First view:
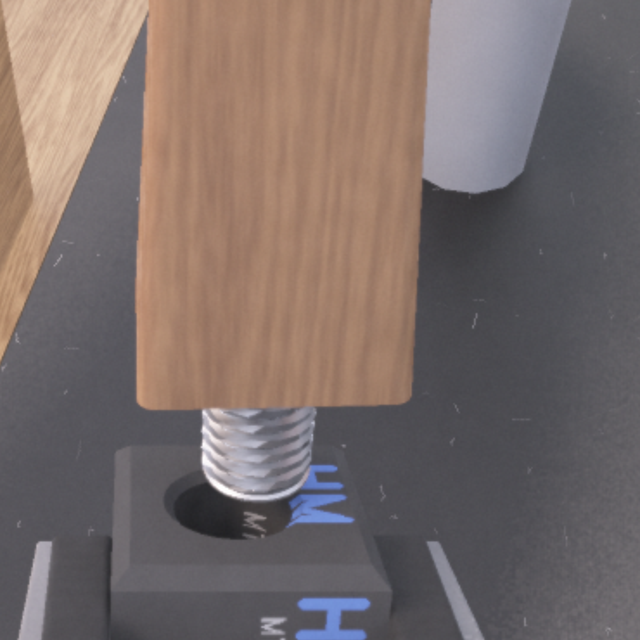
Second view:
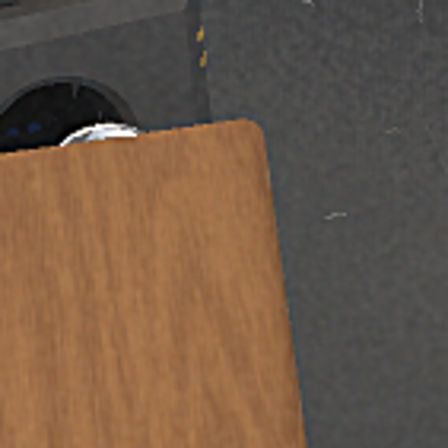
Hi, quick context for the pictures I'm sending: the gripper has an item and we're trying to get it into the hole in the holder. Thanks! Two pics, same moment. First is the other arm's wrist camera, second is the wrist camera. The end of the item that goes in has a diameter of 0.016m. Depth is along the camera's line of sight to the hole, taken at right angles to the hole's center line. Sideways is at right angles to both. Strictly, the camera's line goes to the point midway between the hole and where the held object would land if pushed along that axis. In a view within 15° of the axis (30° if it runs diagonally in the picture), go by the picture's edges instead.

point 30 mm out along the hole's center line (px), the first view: (241, 304)
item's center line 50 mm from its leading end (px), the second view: (139, 408)
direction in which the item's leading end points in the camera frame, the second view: [0.00, -0.51, 0.86]
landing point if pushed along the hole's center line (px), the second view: (102, 171)
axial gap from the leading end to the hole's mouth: 2 mm
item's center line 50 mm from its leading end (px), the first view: (271, 146)
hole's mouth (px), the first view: (233, 501)
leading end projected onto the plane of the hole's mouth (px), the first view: (255, 484)
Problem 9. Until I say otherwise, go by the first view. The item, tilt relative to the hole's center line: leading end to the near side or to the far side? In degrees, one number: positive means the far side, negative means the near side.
10.6
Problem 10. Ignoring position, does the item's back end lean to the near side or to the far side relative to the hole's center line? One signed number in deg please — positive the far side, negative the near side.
-10.6
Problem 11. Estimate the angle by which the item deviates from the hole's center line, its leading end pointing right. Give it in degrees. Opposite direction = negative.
0.4
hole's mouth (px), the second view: (59, 153)
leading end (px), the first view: (256, 469)
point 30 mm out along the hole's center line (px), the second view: (123, 274)
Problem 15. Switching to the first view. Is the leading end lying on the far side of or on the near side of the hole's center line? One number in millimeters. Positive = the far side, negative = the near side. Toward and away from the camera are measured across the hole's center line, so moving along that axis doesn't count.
5
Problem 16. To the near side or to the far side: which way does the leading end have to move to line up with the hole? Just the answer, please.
near side
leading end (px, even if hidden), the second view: (107, 180)
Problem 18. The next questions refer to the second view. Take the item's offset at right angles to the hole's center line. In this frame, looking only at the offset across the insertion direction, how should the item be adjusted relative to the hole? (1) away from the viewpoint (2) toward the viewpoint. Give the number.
2
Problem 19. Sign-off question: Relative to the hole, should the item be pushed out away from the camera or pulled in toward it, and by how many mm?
In toward the camera, 5 mm
